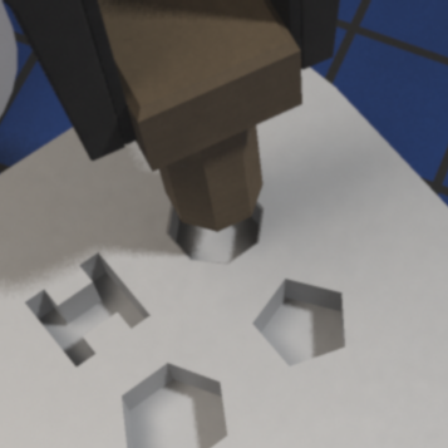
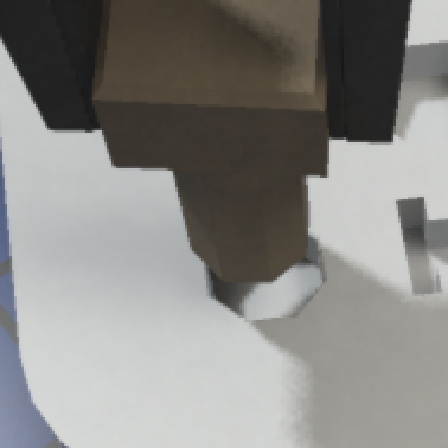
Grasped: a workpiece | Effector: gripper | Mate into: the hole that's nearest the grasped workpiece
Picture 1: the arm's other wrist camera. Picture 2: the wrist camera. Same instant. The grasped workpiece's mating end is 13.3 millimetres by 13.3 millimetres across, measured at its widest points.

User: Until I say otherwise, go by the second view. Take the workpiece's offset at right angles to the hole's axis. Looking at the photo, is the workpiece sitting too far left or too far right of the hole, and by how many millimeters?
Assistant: Too far left, 1 mm
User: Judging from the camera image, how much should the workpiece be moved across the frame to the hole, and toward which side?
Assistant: 1 mm toward the right
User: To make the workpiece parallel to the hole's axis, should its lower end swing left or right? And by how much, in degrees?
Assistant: 1.0 degrees right
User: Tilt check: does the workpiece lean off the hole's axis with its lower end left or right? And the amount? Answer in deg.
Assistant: 1.0 degrees left
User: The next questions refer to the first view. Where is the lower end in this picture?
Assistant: (214, 188)
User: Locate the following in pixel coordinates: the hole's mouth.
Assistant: (215, 220)
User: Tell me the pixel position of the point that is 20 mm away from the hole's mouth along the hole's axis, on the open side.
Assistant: (201, 146)
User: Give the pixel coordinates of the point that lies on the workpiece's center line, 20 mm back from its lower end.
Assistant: (198, 106)
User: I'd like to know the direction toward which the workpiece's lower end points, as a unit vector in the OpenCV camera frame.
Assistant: [-0.02, 0.28, 0.96]
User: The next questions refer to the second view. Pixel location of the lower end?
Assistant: (250, 231)
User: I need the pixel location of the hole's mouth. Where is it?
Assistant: (264, 266)
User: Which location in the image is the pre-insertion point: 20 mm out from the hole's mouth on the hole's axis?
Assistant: (247, 170)
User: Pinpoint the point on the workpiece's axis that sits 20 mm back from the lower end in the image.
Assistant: (234, 124)
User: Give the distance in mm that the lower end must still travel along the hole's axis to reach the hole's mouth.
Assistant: 8 mm
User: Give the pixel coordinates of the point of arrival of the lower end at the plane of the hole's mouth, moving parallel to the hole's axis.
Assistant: (257, 268)
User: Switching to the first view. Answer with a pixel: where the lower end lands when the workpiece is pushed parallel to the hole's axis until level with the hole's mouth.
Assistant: (219, 217)
